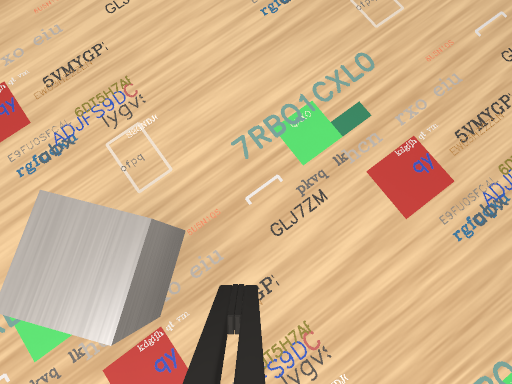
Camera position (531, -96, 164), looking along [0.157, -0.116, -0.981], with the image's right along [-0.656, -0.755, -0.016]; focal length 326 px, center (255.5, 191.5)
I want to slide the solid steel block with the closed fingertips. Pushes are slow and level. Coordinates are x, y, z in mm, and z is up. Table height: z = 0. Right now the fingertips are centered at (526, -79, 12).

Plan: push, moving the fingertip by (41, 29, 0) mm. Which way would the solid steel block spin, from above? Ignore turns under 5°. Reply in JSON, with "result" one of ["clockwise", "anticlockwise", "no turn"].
{"result": "no turn"}

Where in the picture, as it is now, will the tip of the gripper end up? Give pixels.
(131, 264)

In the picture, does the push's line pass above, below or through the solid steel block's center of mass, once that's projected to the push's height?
Through it

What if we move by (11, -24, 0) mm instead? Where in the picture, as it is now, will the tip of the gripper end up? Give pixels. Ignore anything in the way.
(262, 237)

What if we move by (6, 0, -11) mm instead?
(232, 279)

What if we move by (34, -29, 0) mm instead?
(239, 193)
